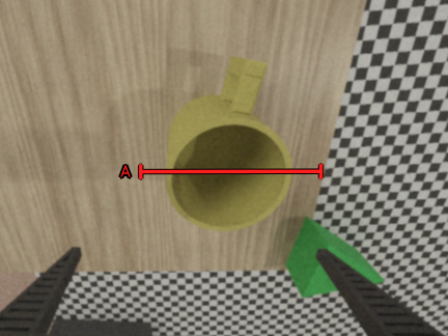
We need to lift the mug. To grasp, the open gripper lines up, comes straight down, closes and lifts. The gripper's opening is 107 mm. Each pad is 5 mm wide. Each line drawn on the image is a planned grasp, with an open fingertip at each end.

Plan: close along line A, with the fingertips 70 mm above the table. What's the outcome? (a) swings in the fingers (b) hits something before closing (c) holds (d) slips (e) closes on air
c
